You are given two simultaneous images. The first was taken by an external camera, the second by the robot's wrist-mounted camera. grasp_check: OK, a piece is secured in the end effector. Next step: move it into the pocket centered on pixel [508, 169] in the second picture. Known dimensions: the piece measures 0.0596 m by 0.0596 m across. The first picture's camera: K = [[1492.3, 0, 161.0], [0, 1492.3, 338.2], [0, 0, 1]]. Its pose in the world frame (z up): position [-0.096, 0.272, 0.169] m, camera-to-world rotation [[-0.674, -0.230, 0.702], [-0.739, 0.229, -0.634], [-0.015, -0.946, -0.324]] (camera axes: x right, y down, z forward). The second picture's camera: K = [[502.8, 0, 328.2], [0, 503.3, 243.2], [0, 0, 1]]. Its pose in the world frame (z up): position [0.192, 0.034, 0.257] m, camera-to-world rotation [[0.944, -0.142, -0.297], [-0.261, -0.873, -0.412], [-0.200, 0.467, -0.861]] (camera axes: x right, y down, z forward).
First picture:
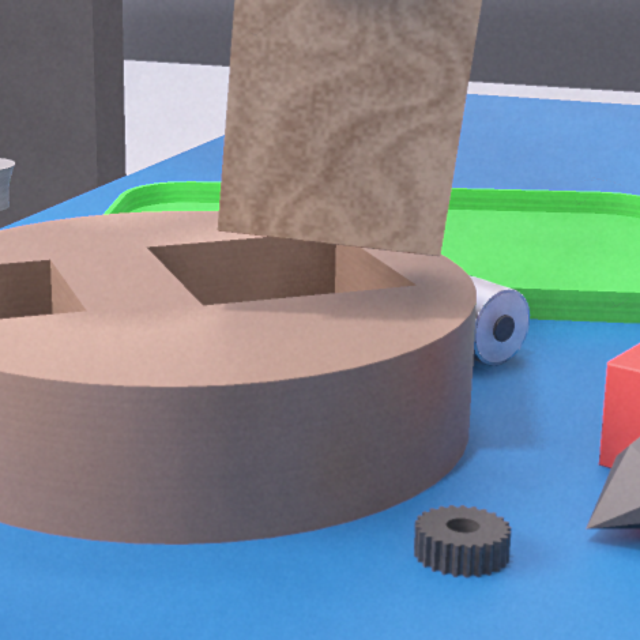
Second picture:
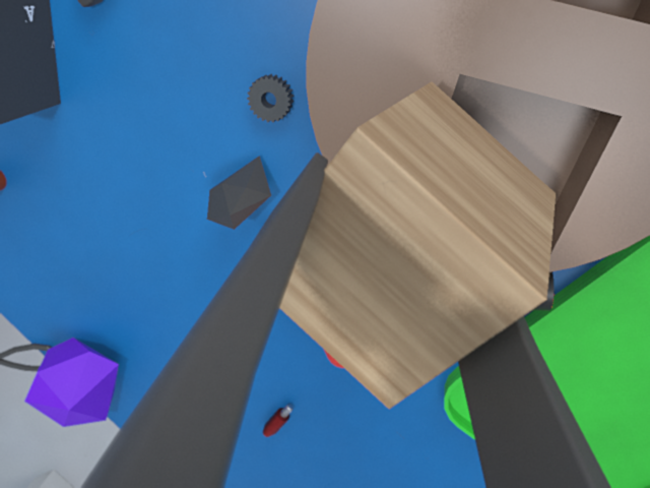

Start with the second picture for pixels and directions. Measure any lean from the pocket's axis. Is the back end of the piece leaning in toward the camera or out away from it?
toward

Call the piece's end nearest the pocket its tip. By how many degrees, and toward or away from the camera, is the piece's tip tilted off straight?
5.0 degrees, away from the camera.

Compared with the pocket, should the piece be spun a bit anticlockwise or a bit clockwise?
anticlockwise

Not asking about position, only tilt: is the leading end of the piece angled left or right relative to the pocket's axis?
right

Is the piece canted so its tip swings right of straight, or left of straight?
Right
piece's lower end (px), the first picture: (334,198)
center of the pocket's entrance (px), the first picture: (275,265)
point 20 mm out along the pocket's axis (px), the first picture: (275,201)
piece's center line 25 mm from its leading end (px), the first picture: (344,115)
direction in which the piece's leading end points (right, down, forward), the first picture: [-0.05, 0.86, 0.51]
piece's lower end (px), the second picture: (437,192)
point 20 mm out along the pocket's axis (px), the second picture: (513,187)
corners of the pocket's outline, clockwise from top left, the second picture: (459,73), (622,116), (550,254), (412,215)
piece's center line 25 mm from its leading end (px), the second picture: (422,215)
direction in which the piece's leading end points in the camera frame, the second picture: [0.40, -0.41, 0.82]
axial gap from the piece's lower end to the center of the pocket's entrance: 26.7 mm
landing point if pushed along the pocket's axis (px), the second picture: (438,169)
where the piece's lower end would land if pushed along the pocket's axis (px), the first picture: (332,288)
